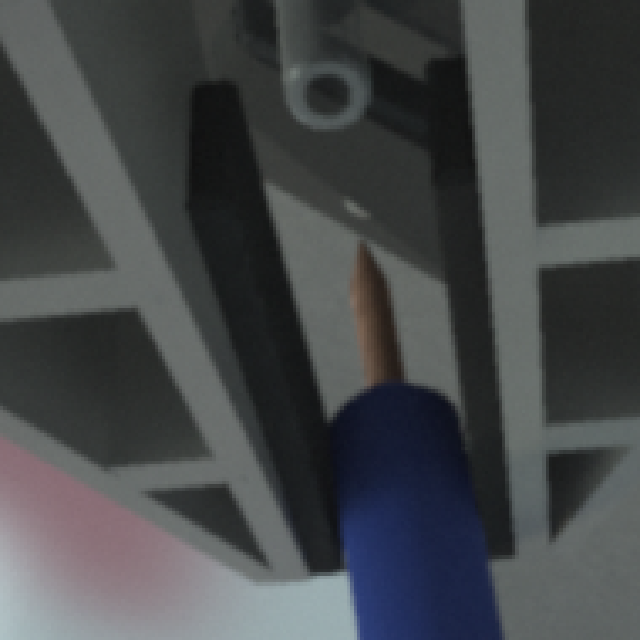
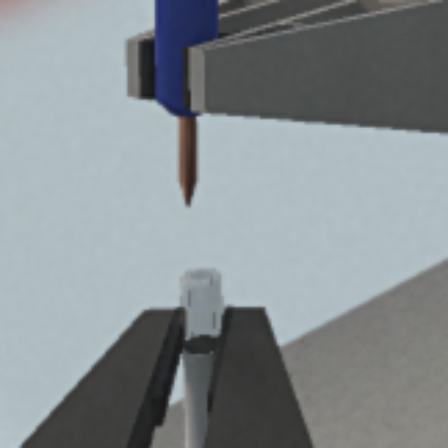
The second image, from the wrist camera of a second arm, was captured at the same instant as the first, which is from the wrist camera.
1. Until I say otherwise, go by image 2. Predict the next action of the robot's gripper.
Tilt the held tool's back end 2.2 degrees to the far side, pivoting on its tip. Shift the held tool 1.5 mm right and 2.1 mm to the far side. Then guide it straight in.
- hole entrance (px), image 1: (328, 95)
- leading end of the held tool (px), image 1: (361, 241)
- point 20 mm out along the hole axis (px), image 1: (352, 314)
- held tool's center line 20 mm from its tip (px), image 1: (402, 476)
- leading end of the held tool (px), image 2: (188, 207)
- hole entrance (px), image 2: (200, 275)
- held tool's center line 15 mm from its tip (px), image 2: (187, 107)
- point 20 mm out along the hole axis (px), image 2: (196, 145)
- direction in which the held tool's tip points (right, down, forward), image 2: [-0.01, 0.99, 0.17]
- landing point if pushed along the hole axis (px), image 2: (190, 282)
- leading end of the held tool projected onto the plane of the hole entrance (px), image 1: (347, 122)
